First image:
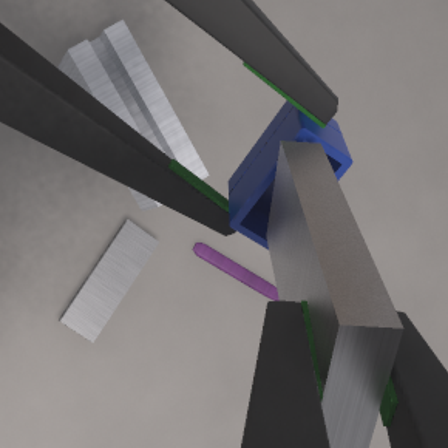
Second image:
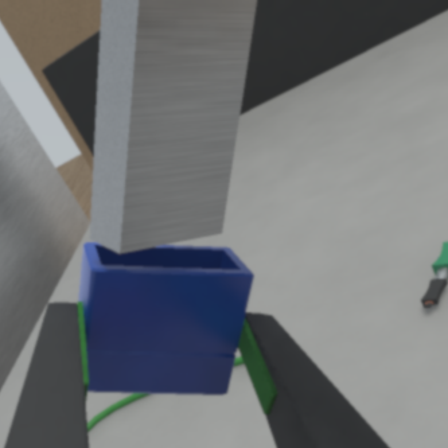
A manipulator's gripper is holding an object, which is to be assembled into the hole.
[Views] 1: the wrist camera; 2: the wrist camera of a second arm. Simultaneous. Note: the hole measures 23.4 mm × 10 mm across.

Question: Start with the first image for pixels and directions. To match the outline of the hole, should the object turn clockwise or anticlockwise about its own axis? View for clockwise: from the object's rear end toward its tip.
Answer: Clockwise

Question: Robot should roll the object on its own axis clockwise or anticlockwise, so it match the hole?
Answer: clockwise

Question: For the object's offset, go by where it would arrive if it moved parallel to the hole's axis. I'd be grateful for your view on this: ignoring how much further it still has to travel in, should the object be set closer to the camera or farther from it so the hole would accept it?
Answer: farther

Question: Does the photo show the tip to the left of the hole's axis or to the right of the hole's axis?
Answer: Right

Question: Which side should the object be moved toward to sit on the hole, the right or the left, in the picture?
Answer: left

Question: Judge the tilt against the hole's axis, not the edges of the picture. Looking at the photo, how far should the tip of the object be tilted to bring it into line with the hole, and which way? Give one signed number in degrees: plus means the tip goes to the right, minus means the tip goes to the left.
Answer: 2°

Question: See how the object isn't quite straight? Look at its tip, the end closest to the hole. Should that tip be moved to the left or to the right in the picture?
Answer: Right

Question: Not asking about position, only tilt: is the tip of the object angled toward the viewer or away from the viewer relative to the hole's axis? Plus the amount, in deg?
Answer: Away, 1 degree
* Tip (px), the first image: [292, 191]
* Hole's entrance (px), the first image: [289, 195]
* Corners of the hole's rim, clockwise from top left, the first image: [304, 139], [342, 164], [275, 246], [239, 224]
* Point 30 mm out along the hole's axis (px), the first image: [302, 265]
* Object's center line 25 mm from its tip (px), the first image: [309, 248]
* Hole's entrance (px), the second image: [165, 257]
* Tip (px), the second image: [156, 236]
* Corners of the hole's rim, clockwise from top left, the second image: [94, 245], [223, 249], [241, 270], [101, 265]
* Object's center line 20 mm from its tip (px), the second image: [169, 109]
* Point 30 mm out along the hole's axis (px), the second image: [194, 67]
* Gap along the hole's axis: 4.1 mm
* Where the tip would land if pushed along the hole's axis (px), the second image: [153, 259]
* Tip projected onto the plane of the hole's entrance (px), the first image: [290, 183]
